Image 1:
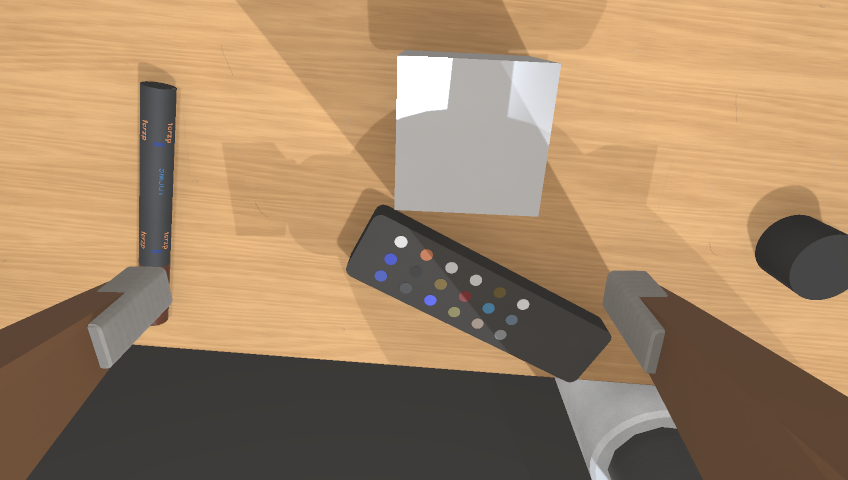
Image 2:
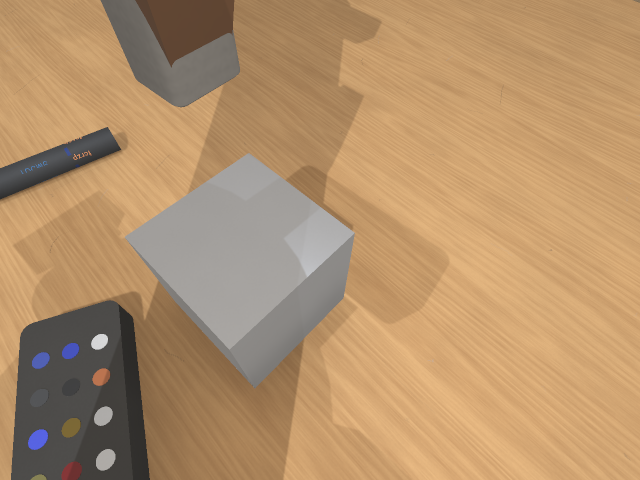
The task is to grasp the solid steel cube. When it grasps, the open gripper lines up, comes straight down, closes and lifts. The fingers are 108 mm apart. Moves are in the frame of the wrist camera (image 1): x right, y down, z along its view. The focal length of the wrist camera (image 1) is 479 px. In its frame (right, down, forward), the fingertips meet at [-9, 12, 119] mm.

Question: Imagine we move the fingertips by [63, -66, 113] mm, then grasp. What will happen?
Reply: A finger hits the solid steel cube on the way in.
